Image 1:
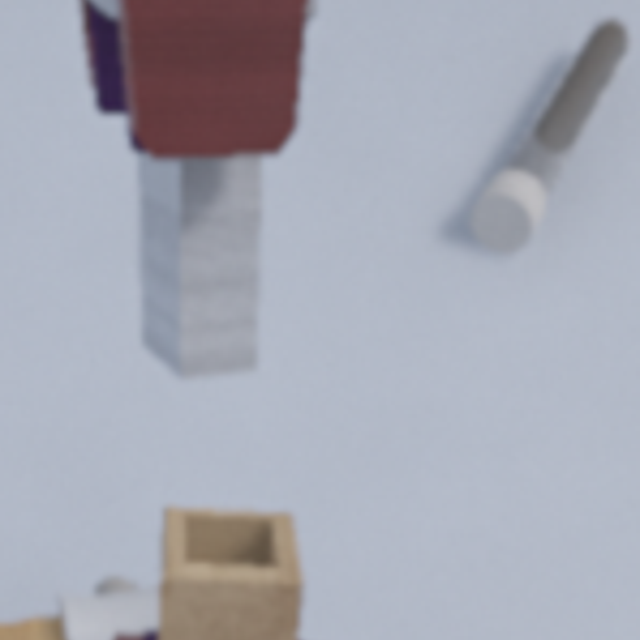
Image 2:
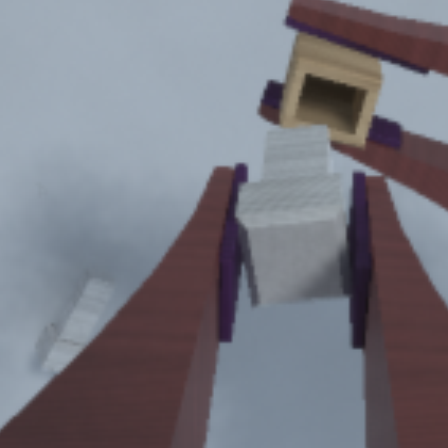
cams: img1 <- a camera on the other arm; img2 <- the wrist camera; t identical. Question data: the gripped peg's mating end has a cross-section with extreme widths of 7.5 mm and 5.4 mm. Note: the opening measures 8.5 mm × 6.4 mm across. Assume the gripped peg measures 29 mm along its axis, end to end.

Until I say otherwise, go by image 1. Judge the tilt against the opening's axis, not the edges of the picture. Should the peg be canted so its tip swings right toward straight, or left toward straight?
Left
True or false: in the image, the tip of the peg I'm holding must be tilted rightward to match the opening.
False
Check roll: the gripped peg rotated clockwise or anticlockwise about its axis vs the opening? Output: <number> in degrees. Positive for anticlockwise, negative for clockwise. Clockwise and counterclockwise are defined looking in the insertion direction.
22
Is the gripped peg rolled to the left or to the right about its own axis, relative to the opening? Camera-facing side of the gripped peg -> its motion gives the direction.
right
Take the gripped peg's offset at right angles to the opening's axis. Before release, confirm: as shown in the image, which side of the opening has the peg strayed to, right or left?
Left
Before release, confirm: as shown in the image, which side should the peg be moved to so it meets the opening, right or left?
Right
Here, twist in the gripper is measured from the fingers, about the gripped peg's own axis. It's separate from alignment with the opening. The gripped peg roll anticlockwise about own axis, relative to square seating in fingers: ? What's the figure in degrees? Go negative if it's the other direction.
10
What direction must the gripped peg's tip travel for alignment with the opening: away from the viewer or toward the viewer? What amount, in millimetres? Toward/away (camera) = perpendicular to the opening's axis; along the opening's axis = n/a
3.1 mm toward
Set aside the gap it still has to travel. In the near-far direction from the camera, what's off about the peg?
It's too far from the camera.
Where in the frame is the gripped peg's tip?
[198, 358]
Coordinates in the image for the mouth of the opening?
[230, 539]
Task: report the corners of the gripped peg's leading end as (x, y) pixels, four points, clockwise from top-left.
[142, 345], [214, 338], [256, 371], [181, 380]
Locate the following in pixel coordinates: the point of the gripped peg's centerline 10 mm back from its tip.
[198, 201]
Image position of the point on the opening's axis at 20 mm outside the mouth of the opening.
[249, 244]
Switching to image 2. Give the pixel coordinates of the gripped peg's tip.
[299, 147]
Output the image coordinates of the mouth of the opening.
[330, 104]
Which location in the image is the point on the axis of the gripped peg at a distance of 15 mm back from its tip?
[298, 199]
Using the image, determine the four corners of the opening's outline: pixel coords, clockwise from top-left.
[305, 72], [367, 90], [354, 135], [293, 118]
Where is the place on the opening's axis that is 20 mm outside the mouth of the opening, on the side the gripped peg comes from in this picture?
[330, 156]
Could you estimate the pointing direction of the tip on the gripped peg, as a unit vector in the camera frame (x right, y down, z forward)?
[-0.05, -0.51, 0.86]
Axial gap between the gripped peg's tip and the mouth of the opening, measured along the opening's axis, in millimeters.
11.7 mm
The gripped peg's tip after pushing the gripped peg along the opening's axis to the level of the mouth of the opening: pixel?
[301, 118]
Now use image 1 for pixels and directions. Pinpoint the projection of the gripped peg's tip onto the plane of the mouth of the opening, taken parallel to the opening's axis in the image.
[190, 519]
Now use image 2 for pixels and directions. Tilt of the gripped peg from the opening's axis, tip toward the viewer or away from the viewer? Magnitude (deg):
3° toward
